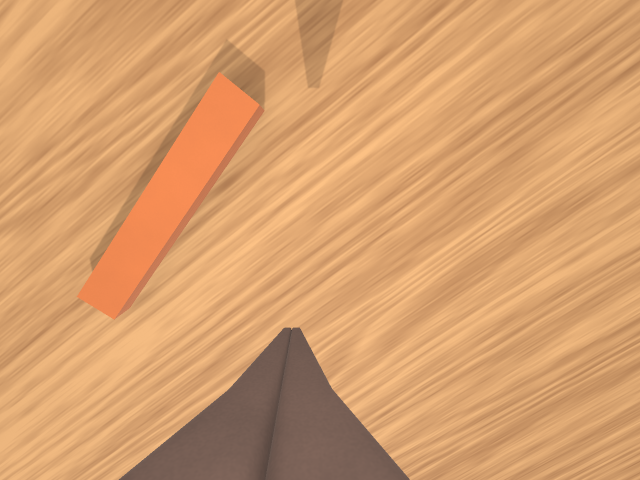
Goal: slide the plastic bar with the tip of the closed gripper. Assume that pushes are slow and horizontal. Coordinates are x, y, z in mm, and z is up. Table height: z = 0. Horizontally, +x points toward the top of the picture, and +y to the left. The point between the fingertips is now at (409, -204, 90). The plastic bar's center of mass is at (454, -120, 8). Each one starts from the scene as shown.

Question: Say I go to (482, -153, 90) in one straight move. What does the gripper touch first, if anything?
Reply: Nothing

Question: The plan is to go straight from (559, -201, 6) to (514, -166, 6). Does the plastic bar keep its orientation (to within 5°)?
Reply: Yes.

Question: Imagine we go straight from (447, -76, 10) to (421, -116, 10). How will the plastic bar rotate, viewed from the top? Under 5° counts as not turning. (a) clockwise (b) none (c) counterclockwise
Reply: c

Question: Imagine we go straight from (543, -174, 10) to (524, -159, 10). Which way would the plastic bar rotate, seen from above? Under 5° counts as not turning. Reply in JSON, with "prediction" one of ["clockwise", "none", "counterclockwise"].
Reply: {"prediction": "none"}
